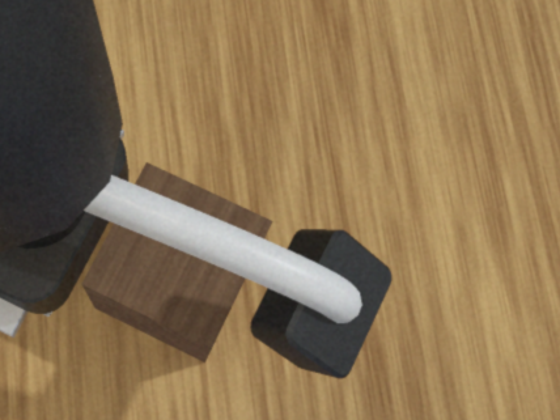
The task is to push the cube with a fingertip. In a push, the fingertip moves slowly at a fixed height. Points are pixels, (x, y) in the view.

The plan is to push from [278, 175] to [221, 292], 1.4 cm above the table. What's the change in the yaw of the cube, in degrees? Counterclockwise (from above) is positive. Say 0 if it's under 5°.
-35
